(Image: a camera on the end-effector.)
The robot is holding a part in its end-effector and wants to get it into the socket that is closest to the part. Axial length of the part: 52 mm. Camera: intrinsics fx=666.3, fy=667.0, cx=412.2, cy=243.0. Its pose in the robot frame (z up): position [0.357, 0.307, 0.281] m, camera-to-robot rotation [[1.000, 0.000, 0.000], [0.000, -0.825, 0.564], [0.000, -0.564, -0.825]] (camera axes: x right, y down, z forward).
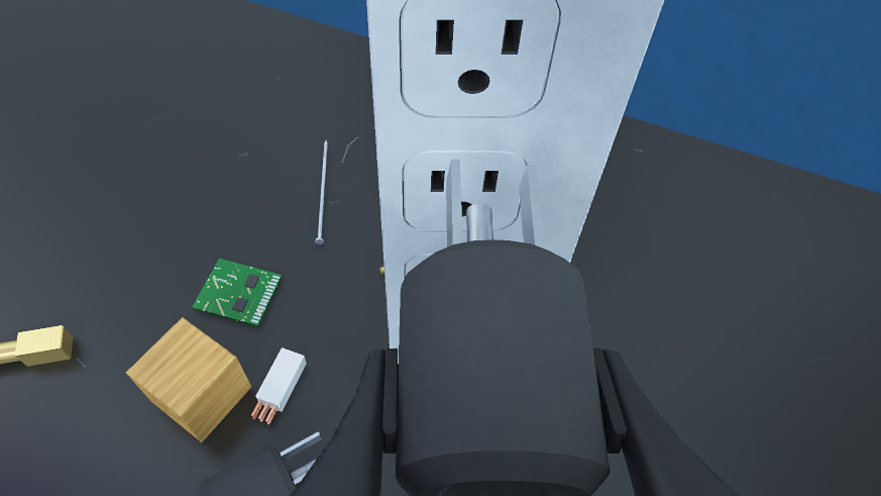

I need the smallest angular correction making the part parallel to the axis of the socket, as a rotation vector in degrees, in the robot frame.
[-2, 0, 1]
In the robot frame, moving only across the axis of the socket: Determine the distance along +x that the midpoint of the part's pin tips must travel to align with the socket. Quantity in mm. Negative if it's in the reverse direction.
-0.3
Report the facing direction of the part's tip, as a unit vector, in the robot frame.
[0.01, 1.00, 0.04]
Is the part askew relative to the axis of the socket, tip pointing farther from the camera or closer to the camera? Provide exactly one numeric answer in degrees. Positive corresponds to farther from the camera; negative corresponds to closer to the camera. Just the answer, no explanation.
-2
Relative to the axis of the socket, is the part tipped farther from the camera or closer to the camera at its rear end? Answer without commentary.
Farther
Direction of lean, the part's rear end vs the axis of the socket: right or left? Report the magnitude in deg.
Left, 1 deg
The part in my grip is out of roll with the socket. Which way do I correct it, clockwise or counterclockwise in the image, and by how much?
Counterclockwise, by 5°.
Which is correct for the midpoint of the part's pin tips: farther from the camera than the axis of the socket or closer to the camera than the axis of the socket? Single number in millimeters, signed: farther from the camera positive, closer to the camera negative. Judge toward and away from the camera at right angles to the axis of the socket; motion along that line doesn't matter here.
4.4
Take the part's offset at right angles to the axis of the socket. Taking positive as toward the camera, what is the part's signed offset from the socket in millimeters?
-4.4 mm
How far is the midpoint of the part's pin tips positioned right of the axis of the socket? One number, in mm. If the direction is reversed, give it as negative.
-0.3
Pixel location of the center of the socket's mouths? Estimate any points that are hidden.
(476, 58)
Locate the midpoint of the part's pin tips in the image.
(484, 190)
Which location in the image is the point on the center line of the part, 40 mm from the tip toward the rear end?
(496, 414)
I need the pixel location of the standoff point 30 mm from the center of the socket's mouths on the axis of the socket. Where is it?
(485, 177)
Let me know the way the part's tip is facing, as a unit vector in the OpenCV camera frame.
[0.01, -0.85, 0.53]
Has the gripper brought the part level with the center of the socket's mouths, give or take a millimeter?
No
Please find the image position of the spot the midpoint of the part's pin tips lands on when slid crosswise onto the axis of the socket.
(485, 173)
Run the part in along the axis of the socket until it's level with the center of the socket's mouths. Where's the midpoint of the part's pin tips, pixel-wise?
(475, 76)
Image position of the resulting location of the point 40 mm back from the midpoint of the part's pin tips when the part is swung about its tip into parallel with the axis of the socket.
(501, 410)
